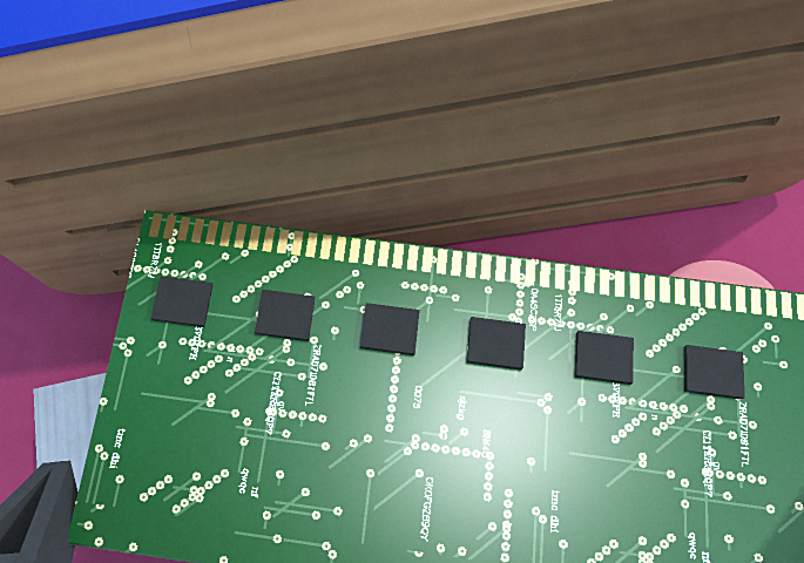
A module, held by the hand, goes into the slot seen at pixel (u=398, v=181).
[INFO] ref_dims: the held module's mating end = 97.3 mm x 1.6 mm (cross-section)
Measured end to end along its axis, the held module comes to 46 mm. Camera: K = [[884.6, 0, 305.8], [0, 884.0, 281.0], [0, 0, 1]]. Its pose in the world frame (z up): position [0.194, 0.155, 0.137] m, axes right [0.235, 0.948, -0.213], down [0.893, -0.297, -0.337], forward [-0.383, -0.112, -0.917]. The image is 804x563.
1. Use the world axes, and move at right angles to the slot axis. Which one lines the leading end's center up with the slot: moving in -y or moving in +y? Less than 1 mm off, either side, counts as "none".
-y

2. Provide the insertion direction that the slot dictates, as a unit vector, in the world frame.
[-0.99, 0.17, 0.00]

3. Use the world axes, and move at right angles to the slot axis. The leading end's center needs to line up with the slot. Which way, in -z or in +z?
+z

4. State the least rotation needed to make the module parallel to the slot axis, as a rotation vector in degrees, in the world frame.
[1, 3, 12]

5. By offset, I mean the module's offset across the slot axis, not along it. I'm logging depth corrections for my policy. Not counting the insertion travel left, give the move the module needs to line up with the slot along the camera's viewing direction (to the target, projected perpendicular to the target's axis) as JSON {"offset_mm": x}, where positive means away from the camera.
{"offset_mm": -6}

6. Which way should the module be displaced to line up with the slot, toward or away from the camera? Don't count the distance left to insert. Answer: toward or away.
toward

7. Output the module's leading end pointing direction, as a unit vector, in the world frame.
[-0.93, 0.37, -0.06]

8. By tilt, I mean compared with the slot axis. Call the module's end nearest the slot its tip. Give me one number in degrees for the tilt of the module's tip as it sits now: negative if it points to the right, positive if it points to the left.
-11.7°

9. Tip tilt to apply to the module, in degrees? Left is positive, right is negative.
+11.7°

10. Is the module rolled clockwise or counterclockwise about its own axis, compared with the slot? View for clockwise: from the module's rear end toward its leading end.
clockwise

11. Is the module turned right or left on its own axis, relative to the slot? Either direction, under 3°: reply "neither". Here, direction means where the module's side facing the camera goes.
right

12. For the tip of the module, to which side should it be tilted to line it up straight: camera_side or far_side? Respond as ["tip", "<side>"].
["tip", "camera_side"]

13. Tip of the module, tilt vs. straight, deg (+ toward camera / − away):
-3.2°
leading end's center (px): [490, 255]
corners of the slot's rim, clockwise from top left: [75, 229], [765, 118], [760, 127], [83, 235]
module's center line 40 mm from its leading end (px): [469, 554]
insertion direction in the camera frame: [-0.07, -0.93, 0.36]
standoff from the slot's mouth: 10 mm
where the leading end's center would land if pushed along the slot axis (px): [480, 188]
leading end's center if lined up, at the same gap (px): [406, 250]
